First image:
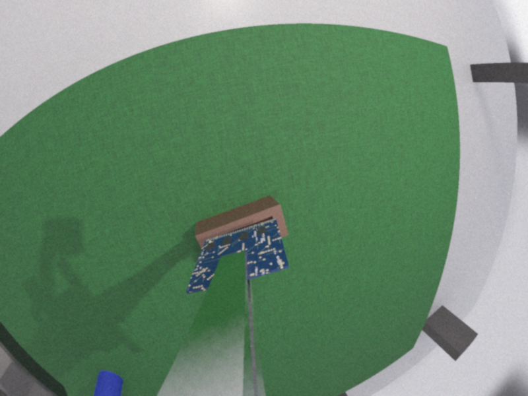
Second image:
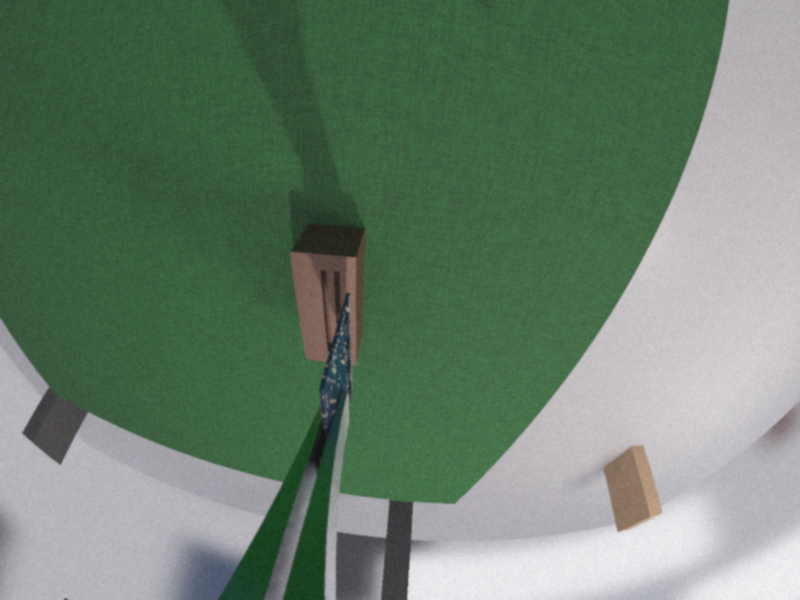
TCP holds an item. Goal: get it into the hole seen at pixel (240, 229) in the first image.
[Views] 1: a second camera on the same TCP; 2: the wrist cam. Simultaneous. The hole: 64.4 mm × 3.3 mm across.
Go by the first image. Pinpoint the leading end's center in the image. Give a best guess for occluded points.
(239, 230)

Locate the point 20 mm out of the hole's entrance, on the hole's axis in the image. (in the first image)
(244, 239)

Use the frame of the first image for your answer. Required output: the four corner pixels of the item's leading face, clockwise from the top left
(206, 239), (274, 218), (275, 220), (207, 241)

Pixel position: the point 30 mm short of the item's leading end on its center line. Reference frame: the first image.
(237, 249)

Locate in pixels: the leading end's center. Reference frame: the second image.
(349, 345)

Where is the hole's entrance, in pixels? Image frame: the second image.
(338, 317)

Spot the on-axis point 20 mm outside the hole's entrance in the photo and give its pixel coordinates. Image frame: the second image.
(331, 342)

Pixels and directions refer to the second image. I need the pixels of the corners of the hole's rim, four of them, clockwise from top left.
(333, 271), (339, 271), (343, 353), (338, 353)

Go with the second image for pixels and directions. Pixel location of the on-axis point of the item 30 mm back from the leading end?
(341, 384)

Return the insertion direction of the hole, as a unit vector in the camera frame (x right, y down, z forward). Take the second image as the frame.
[0.06, -0.63, 0.77]

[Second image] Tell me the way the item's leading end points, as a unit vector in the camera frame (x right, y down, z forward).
[0.00, -0.47, 0.88]

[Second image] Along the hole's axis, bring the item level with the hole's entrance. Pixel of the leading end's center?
(356, 317)

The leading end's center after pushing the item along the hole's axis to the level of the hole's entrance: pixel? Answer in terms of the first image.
(236, 220)

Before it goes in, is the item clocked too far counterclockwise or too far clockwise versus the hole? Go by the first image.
counterclockwise

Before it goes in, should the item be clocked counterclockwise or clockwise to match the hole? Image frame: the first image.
clockwise

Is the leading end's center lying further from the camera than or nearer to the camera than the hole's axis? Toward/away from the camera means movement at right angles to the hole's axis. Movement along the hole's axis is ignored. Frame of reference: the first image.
nearer

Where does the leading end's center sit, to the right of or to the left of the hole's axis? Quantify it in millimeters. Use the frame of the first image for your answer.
left, 1.1 mm

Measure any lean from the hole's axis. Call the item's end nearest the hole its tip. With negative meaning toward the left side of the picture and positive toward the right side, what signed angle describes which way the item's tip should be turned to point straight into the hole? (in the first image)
-12°

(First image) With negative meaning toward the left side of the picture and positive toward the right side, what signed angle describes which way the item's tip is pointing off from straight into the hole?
+12°
